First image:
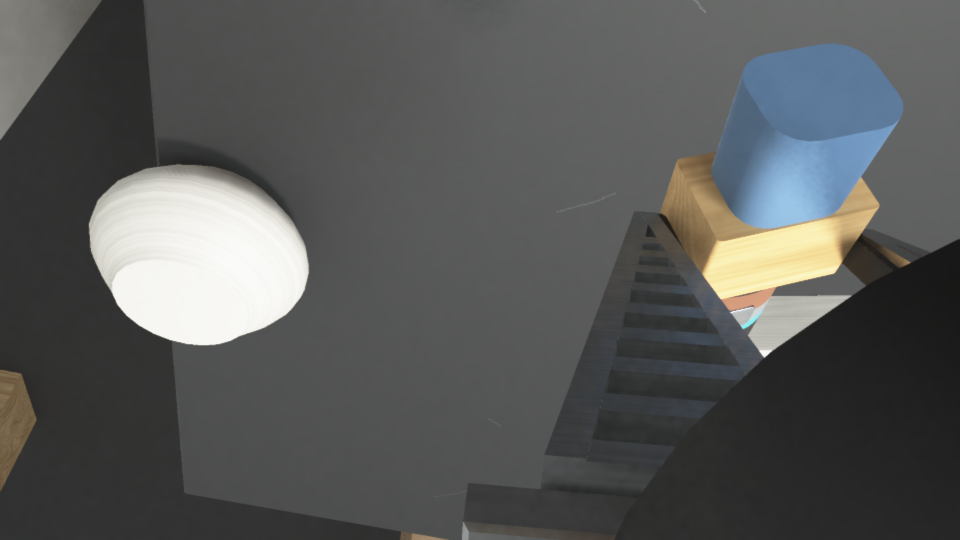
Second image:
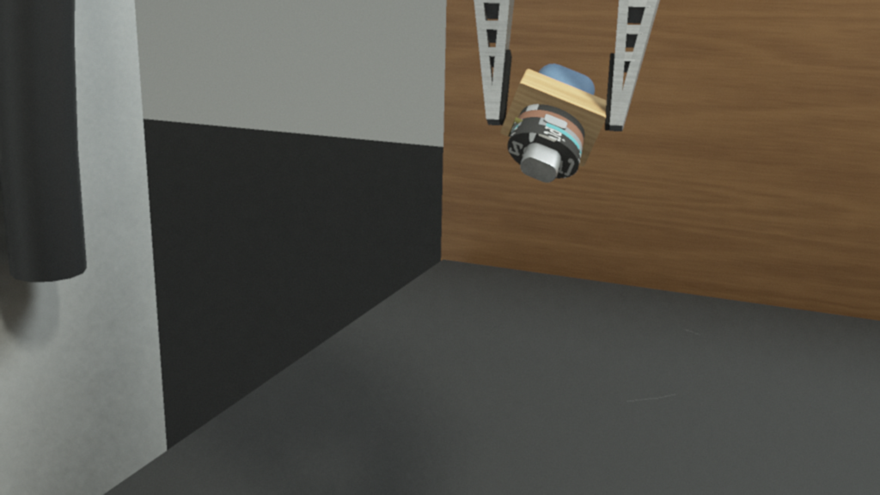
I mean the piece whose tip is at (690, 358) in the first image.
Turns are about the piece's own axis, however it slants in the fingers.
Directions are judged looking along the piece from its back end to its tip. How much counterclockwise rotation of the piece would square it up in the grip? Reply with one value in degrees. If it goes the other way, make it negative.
-19.9
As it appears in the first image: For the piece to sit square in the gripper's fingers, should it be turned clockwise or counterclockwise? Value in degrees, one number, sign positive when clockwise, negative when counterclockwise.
19.9
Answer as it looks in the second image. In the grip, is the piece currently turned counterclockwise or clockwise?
Clockwise
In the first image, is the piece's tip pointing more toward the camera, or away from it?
Away
